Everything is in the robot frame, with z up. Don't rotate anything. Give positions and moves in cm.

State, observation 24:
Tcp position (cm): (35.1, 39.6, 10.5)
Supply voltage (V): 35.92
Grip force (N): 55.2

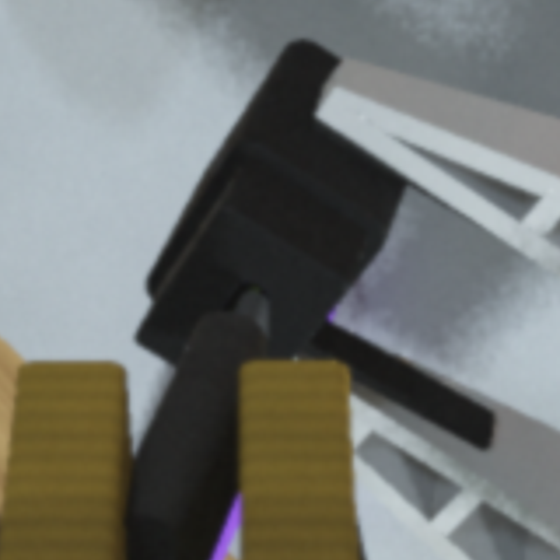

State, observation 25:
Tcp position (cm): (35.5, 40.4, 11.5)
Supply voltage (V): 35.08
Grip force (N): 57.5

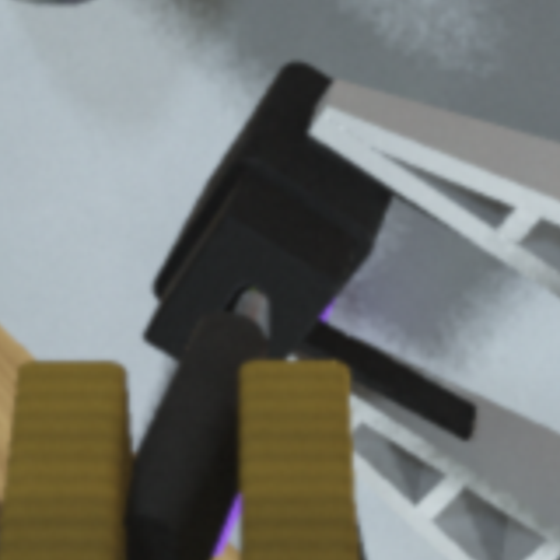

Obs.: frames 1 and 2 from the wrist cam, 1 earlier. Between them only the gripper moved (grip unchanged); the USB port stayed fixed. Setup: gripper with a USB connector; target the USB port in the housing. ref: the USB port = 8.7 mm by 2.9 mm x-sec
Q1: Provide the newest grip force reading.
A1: 57.5 N
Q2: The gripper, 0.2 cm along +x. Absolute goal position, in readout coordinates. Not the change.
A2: (35.7, 40.4, 11.5)
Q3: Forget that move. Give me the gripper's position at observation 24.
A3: (35.1, 39.6, 10.5)
